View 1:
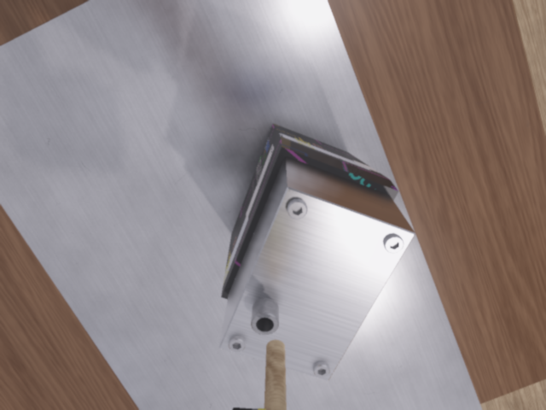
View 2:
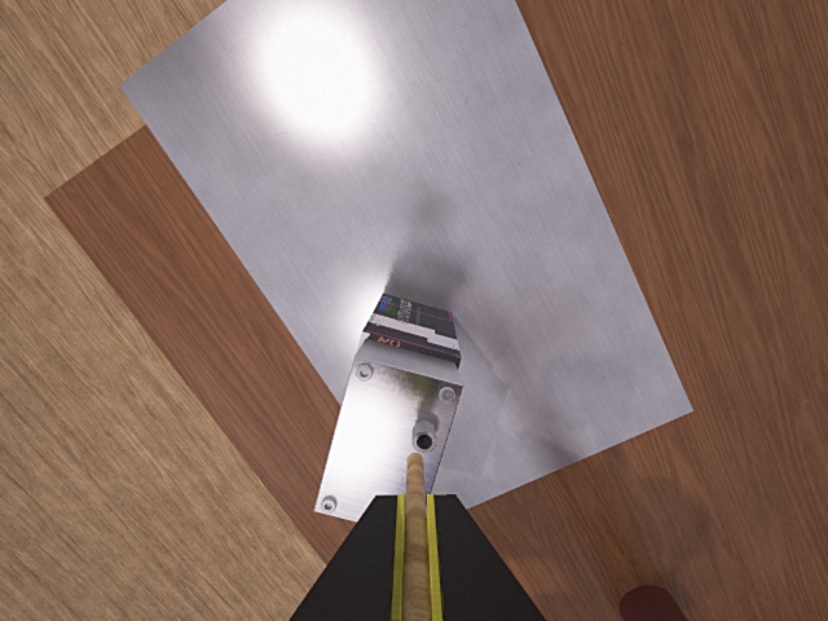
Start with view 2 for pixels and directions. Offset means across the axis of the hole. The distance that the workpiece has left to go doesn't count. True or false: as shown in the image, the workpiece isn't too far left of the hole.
False

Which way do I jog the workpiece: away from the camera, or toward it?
toward

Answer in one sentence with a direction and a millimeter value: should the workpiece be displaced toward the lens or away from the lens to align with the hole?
It should be displaced 0.9 mm toward the lens.

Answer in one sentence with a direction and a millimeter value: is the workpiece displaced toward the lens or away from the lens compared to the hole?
It is displaced 0.9 mm away from the lens.
